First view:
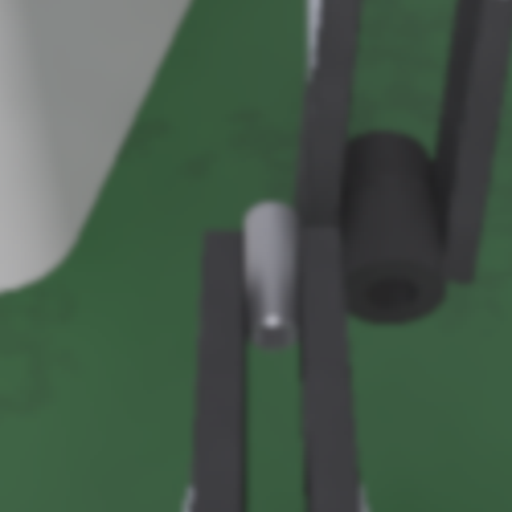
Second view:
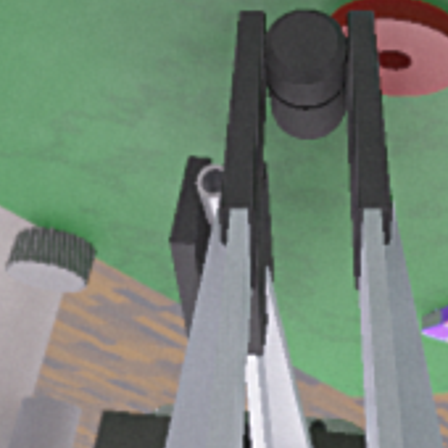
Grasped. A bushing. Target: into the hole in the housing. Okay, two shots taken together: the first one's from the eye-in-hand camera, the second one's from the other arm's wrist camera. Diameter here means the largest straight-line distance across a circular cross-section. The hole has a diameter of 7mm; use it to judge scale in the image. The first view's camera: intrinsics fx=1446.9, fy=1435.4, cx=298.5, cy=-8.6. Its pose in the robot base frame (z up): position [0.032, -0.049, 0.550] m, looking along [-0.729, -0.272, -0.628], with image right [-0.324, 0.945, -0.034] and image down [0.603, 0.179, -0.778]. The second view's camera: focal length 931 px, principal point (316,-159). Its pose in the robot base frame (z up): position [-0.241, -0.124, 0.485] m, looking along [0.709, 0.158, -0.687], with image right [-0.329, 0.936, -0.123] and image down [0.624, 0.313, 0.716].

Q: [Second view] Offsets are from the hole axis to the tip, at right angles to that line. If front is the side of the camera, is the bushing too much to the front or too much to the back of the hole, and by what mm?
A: Too much to the front, 11.1 mm.
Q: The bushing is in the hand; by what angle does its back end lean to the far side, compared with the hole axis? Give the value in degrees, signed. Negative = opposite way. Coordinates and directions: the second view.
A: 0.0
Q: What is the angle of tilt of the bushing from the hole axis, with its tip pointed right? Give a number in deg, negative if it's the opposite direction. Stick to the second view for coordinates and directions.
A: 0.0
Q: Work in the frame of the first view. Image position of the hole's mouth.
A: (392,293)
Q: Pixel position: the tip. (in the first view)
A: (271,219)
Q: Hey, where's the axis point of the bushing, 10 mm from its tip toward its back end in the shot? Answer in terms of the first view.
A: (272,285)
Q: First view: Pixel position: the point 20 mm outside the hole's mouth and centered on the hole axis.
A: (404,430)
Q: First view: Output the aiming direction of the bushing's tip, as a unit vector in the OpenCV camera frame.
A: [-0.03, -0.67, 0.74]
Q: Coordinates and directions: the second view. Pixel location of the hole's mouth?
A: (308,103)
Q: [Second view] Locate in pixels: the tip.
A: (214,181)
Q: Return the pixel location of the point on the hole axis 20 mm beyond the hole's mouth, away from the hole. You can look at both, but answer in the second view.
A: (311,146)
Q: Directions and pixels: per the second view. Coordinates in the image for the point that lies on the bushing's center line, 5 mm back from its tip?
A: (216,191)
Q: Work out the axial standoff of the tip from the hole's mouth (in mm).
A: 0.1
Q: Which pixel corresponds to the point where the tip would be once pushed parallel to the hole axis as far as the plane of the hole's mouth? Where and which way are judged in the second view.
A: (213,180)
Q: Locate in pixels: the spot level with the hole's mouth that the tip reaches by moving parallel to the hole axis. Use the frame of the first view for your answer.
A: (271,218)
